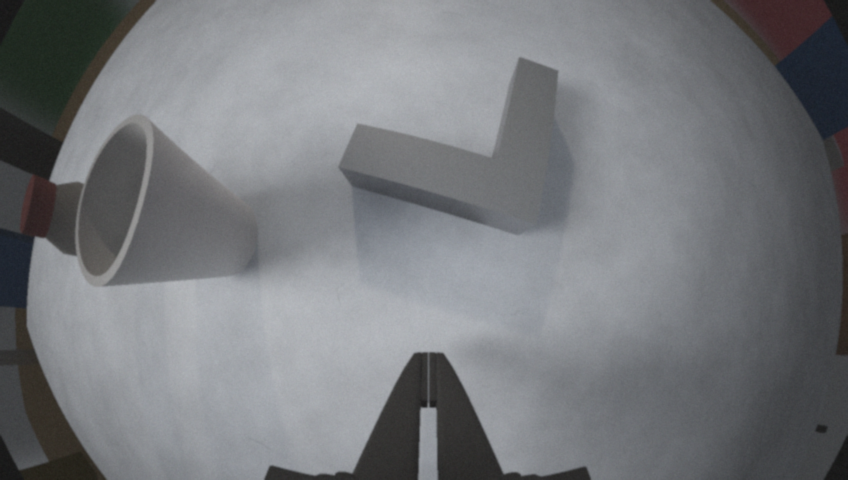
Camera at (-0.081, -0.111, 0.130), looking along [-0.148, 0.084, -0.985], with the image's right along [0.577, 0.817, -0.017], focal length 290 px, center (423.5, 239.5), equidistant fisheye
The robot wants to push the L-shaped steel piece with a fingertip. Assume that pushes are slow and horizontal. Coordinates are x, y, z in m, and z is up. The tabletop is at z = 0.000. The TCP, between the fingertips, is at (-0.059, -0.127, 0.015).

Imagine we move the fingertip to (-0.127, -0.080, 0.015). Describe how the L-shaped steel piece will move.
It slides, and turns clockwise by about 15° (seen from above).
